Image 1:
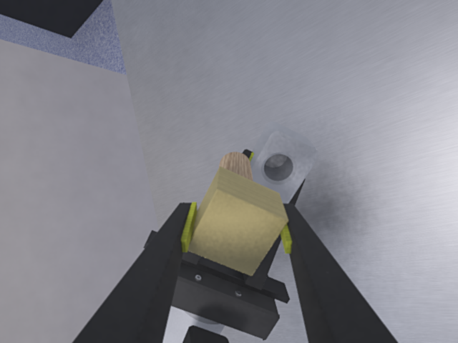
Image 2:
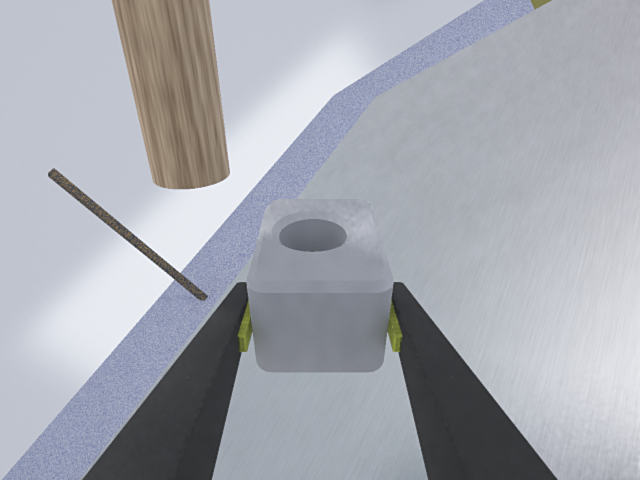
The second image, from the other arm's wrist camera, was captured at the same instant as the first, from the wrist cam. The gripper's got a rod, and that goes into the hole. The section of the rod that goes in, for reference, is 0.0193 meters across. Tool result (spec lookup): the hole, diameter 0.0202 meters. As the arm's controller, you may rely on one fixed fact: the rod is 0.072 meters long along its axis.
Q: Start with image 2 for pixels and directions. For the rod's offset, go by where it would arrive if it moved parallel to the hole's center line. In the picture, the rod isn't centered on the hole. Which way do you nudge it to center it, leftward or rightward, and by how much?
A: Rightward, 31.3 mm

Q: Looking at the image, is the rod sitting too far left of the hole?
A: Yes
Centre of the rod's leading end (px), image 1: (234, 166)
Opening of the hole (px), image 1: (278, 168)
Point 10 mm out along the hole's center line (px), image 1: (281, 174)
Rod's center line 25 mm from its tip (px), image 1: (235, 183)
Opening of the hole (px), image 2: (312, 229)
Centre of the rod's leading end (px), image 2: (192, 175)
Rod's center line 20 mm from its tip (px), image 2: (178, 93)
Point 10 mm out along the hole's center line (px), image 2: (312, 198)
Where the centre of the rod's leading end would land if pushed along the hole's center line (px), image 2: (203, 238)
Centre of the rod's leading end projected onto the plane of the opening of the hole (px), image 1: (235, 156)
